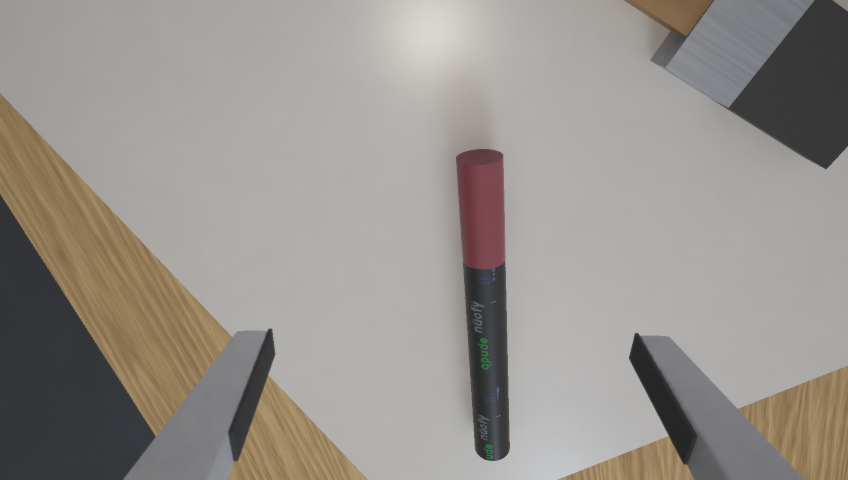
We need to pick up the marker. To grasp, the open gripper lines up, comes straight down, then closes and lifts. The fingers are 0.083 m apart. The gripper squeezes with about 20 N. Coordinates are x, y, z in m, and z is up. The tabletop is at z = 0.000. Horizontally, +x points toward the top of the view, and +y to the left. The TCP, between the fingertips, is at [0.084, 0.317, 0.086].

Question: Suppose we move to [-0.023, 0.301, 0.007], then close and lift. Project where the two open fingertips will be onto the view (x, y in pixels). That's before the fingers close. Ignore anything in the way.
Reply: [380, 421] and [564, 422]

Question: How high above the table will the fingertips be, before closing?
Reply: 0.007 m

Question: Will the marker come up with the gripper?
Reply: Yes.

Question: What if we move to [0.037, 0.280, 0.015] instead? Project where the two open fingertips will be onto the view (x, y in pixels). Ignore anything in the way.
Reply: [426, 320] and [640, 323]

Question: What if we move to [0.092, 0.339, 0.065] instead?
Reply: [203, 265] and [525, 270]

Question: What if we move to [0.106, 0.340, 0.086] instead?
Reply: [151, 258] and [542, 264]

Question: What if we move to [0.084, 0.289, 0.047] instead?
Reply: [398, 256] and [678, 260]

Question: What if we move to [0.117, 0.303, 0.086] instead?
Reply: [320, 210] and [725, 217]

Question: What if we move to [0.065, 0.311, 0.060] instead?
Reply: [322, 337] and [608, 340]

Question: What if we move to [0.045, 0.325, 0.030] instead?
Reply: [300, 329] and [535, 332]
